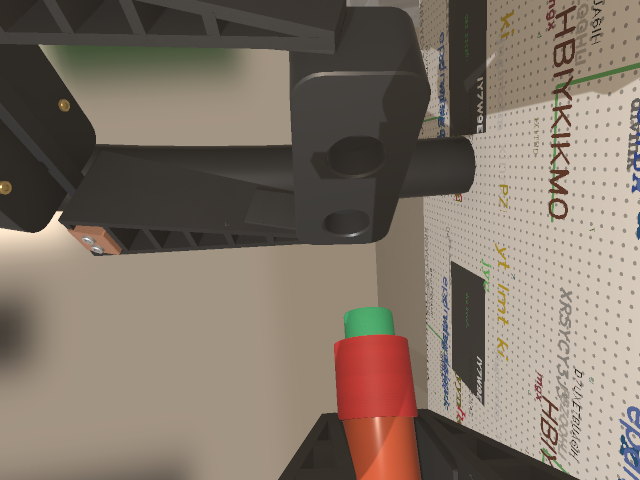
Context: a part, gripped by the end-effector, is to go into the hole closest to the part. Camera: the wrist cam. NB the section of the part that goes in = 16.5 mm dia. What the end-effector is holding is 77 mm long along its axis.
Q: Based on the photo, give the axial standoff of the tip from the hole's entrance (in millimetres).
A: 30.4
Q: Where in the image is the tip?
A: [367, 313]
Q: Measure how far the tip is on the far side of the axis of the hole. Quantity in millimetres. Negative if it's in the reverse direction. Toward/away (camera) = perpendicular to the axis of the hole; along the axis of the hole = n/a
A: +9.9
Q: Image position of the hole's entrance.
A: [346, 224]
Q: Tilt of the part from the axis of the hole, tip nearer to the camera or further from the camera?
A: Nearer
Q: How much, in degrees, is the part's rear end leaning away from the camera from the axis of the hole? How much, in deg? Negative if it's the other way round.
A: +4.3
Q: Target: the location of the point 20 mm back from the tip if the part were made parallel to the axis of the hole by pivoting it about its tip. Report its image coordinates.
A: [374, 373]
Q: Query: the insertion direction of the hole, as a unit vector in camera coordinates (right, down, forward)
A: [-0.05, -0.86, 0.51]
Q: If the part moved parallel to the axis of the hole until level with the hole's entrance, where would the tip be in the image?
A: [359, 237]
